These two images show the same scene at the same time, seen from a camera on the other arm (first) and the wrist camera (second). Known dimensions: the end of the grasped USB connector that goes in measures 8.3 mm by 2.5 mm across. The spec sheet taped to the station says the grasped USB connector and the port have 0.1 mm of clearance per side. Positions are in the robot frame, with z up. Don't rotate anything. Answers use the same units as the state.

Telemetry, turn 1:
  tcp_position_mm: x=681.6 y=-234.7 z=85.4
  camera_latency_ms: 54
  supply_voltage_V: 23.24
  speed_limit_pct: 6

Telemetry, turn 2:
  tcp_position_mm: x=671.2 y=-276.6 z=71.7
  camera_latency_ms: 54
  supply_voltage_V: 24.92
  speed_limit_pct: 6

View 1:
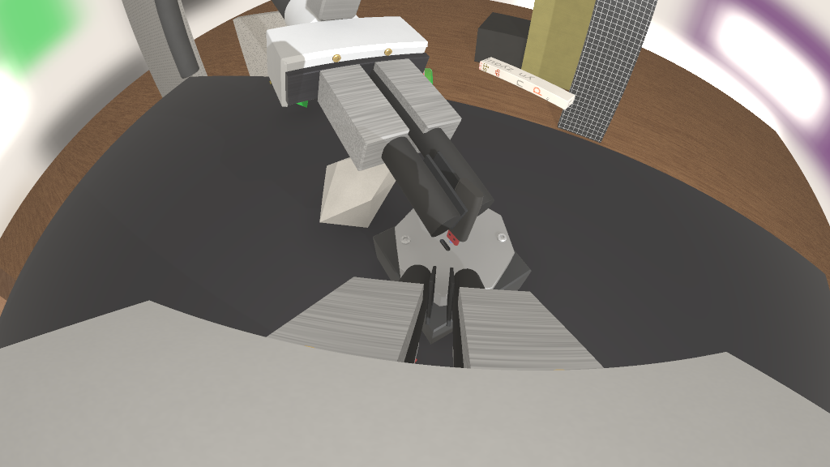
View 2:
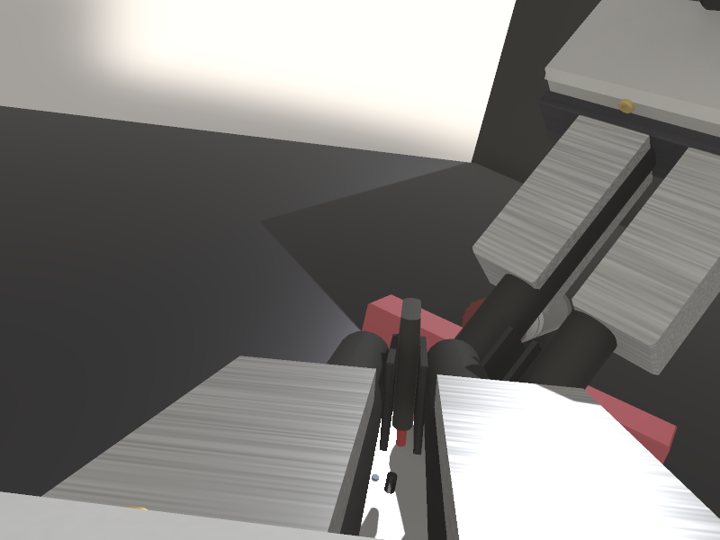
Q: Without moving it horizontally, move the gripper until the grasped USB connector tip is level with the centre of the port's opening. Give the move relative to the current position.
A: x=0.0 y=0.0 z=-10.7
